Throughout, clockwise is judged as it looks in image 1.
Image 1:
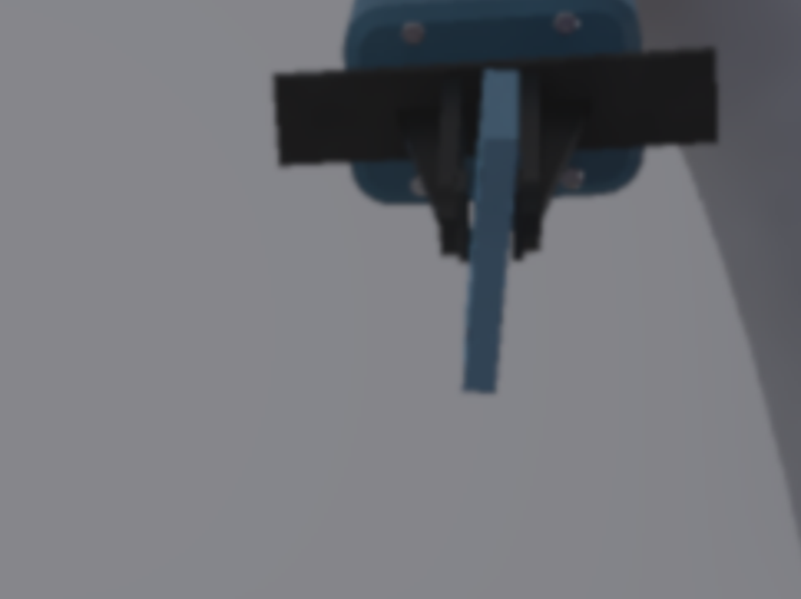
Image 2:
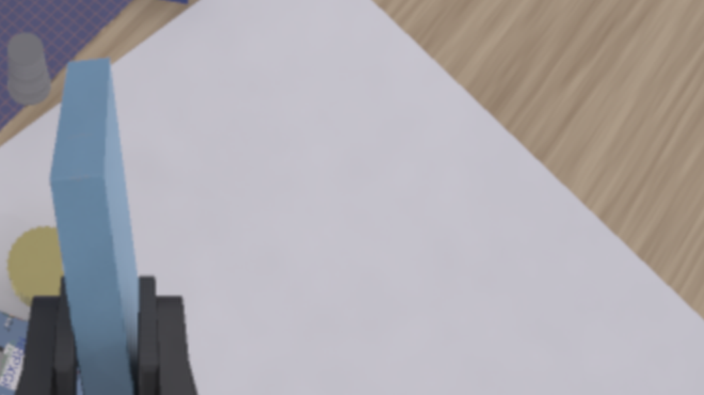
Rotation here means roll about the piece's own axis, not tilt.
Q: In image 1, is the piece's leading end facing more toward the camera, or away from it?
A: Toward

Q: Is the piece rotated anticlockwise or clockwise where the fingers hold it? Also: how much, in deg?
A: Clockwise, 7°
